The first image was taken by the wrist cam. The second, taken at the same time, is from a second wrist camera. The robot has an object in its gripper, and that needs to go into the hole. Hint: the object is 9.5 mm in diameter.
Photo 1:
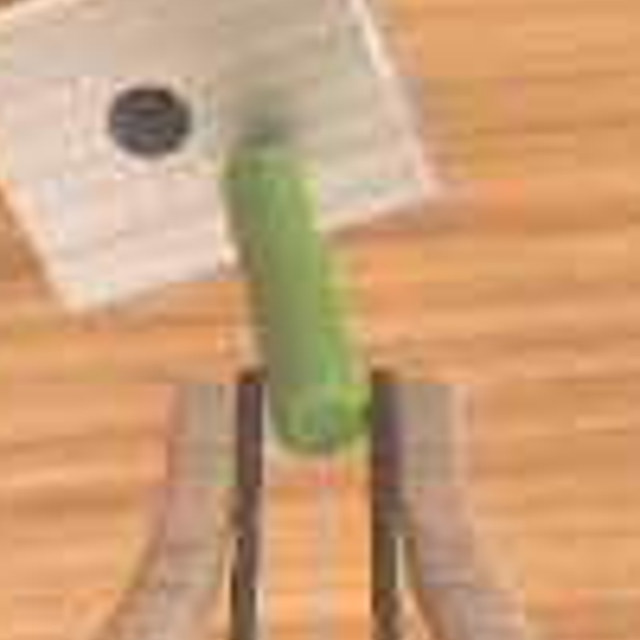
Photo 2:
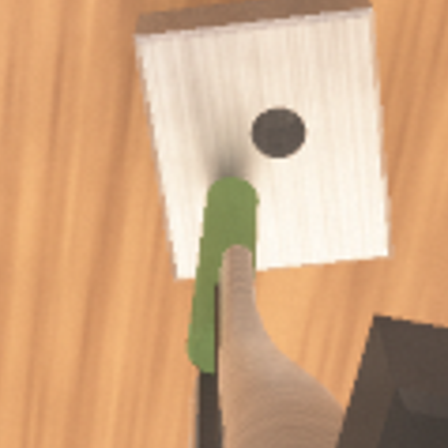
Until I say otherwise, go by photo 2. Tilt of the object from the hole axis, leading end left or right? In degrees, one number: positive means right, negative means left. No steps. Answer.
3
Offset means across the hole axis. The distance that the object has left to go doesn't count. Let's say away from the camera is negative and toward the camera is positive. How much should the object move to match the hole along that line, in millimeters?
+10.6 mm
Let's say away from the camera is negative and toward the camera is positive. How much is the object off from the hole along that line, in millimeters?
-10.6 mm
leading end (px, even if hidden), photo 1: (260, 175)
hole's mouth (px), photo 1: (149, 122)
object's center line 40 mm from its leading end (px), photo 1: (316, 403)
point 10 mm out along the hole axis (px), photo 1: (147, 170)
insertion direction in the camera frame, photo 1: [-0.05, -0.64, 0.77]
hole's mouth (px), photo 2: (278, 133)
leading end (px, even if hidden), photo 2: (232, 197)
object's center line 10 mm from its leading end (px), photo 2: (229, 227)
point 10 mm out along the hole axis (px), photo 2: (280, 155)
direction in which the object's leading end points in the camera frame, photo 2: [0.05, -0.48, 0.88]
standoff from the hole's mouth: 3.1 mm
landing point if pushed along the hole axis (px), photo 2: (232, 189)
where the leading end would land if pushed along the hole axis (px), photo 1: (259, 161)
